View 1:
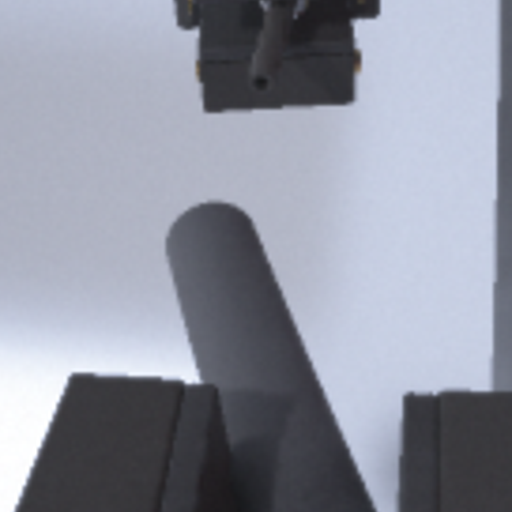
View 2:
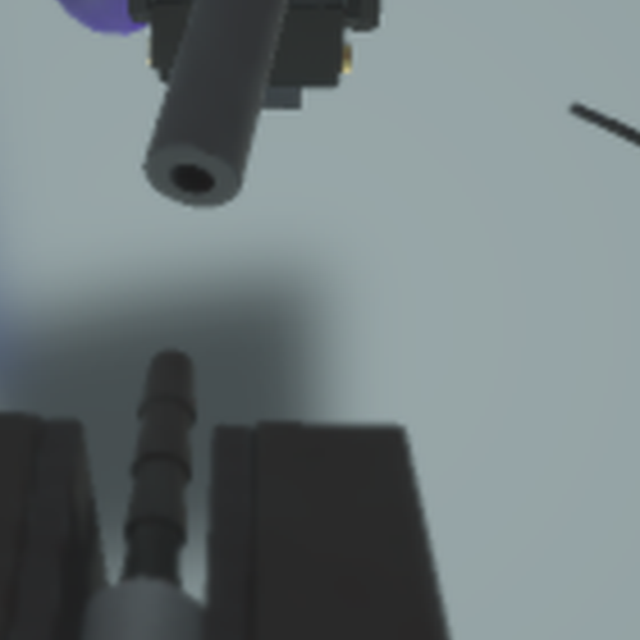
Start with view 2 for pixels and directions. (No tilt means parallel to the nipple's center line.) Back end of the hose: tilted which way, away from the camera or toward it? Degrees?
Toward the camera, 22°
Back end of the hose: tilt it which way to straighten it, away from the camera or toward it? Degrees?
Away from the camera, 22°
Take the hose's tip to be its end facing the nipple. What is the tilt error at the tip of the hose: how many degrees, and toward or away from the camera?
22° away from the camera
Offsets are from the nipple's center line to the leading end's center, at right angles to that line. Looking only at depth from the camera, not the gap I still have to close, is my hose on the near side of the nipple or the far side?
It's on the far side.
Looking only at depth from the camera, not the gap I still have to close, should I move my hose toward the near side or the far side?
Toward the near side.
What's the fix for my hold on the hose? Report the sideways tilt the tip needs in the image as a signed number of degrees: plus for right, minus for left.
7°
